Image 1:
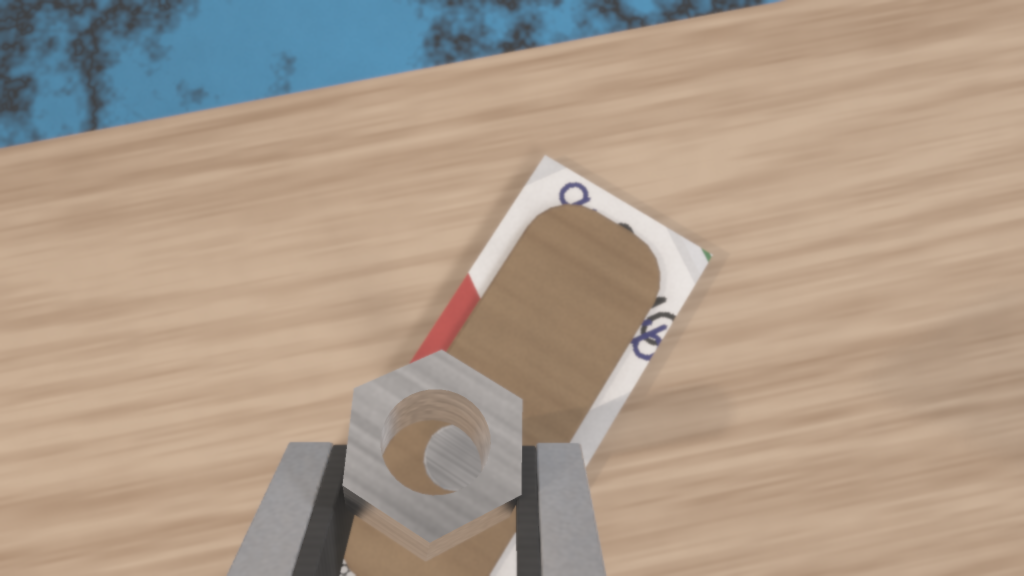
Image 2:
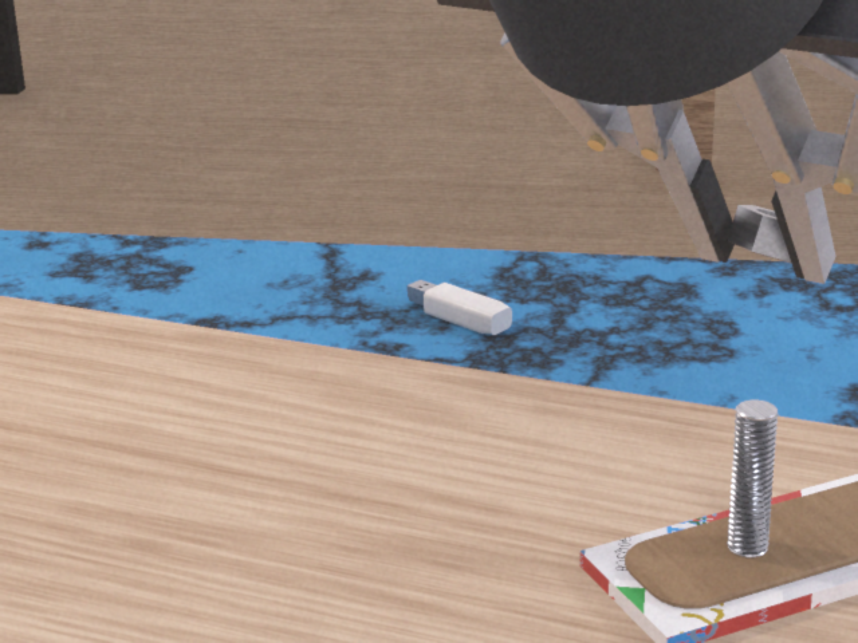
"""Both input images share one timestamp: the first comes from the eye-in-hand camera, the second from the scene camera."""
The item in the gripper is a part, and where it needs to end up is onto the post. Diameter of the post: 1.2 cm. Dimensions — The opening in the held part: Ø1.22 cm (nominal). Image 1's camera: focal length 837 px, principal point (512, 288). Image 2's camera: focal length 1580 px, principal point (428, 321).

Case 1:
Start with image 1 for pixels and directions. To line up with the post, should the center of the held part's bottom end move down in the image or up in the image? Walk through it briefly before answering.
Leading end at (431, 467), post at (456, 457)
Gap along the axis ≈ 47.7 mm
Pushed straight on, it lands at (456, 461)
Its miss has a component of 3.9 px down in the image
Scale that way ≈ 5.75 px/mm
Offset = 3.9 / 5.75 = 0.7 mm
So: Up

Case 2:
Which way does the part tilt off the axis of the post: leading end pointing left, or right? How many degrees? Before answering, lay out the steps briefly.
Leading end at (431, 467)
10 mm back along its center line: (435, 441)
If it were straight, that would be at (422, 470)
The difference has a component of 12.0 px right
At about 9.06 px/mm, that's 12.0 / 9.06 = 1.3 mm
Its back end leans asin(1.3 / 10) = 7° that way, so its leading end points left
So: Left, 7°

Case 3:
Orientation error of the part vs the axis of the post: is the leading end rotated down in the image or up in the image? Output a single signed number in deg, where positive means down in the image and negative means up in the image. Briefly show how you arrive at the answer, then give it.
Leading end at (431, 467)
10 mm back along its center line: (435, 441)
If it were straight, that would be at (422, 470)
The difference has a component of 28.8 px up in the image
At about 9.24 px/mm, that's 28.8 / 9.24 = 3.1 mm
Its back end leans asin(3.1 / 10) = 18° that way, so its leading end points down in the image
So: 18
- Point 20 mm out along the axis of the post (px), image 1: (448, 459)
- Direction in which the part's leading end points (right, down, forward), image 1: [-0.13, 0.48, 0.87]
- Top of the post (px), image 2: (757, 408)
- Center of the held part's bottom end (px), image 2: (766, 252)
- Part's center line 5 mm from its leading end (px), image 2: (772, 234)
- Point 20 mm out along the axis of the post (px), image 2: (761, 344)
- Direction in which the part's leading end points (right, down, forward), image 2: [-0.26, 0.94, 0.22]
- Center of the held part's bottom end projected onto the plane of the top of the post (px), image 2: (756, 409)
